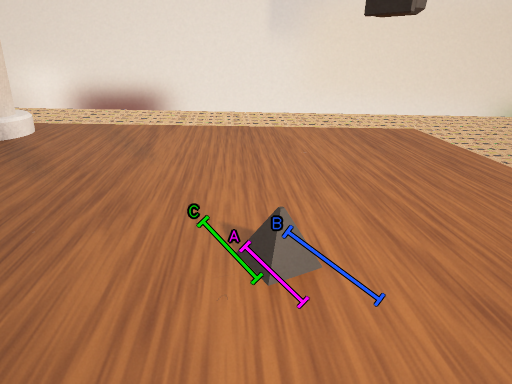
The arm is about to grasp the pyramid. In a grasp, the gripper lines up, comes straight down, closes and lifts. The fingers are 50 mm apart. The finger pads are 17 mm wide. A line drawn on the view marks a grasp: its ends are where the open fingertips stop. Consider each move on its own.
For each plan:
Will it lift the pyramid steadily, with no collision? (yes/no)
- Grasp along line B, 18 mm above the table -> no
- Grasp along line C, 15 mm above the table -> no
